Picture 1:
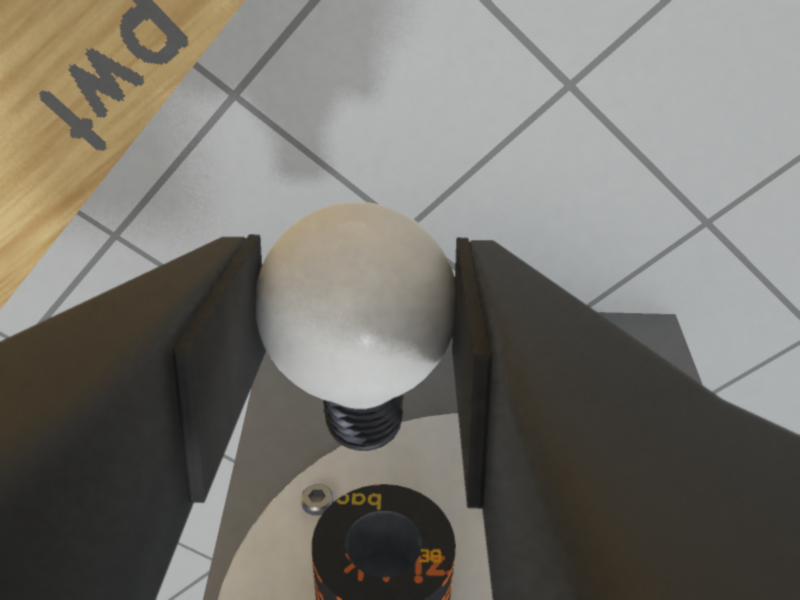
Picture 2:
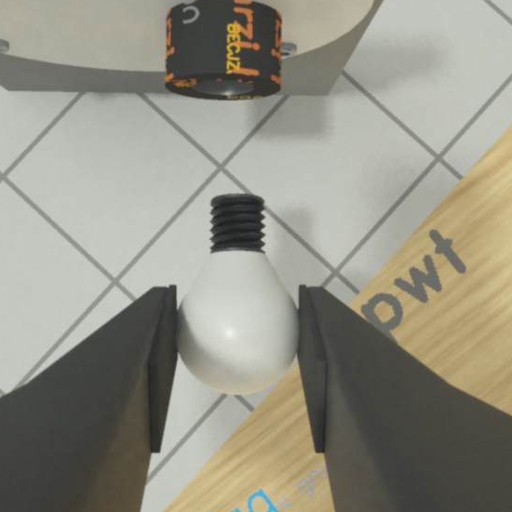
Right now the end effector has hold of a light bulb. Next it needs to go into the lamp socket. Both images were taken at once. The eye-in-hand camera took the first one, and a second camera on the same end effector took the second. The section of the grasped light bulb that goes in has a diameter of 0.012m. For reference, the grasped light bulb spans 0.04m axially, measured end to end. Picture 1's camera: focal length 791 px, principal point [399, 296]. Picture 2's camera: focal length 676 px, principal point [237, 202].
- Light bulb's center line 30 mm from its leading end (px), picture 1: [356, 288]
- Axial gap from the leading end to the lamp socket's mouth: 22.4 mm
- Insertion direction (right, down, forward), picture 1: [-0.02, 0.78, 0.63]
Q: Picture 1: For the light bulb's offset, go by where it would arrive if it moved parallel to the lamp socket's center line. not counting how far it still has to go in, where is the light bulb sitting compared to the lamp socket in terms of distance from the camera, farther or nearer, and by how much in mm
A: farther, 6.9 mm
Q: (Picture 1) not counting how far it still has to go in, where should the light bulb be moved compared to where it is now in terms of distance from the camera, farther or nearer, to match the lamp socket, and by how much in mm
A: nearer, 6.9 mm
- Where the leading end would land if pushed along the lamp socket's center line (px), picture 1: [365, 507]
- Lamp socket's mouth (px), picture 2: [223, 87]
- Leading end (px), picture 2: [237, 199]
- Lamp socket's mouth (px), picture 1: [383, 542]
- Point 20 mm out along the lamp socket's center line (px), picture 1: [384, 464]
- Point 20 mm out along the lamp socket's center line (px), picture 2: [221, 185]
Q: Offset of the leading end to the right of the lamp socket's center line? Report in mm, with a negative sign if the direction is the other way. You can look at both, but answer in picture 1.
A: -3.0
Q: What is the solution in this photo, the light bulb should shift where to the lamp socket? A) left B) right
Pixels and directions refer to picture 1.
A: B
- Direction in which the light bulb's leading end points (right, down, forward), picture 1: [0.00, 0.66, 0.75]
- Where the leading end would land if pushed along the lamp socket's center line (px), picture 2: [239, 95]
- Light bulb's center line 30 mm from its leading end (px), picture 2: [237, 343]
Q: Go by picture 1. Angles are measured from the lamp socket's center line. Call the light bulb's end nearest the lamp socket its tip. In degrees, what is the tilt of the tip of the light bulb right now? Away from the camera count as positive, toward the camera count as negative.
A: +9°
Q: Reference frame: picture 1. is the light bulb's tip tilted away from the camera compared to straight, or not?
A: yes
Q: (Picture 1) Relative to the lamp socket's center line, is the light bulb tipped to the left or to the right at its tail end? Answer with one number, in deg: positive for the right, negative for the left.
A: -1
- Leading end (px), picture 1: [364, 419]
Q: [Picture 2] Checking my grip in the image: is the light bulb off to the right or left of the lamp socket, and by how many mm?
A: Right, 3.4 mm
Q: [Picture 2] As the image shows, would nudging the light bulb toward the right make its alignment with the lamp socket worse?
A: Yes
